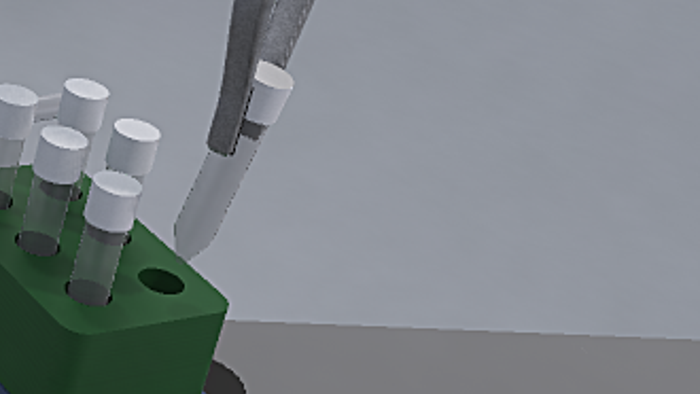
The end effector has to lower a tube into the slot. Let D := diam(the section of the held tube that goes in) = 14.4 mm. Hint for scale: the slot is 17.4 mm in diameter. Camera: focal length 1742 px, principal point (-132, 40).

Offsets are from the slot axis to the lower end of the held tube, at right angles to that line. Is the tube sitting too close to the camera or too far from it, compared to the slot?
Too close
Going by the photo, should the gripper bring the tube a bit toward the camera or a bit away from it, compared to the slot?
A bit away from the camera, 9.1 mm.
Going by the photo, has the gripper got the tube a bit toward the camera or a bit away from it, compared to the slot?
A bit toward the camera, 9.1 mm.
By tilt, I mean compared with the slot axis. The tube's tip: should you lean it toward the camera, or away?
toward
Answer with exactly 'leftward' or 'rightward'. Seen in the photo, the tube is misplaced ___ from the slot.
rightward
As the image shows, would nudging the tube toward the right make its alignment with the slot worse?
Yes
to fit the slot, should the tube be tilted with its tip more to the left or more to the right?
right
